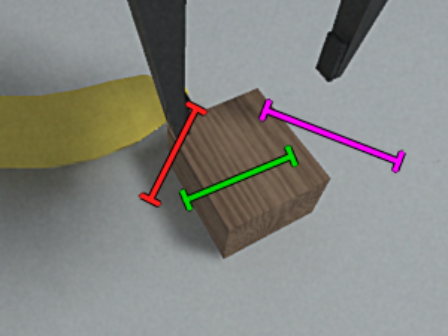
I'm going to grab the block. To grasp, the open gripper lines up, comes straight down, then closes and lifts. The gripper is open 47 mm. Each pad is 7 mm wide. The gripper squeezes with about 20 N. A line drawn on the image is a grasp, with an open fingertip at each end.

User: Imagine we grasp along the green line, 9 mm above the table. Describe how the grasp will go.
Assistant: It's held firmly, and lifts cleanly.
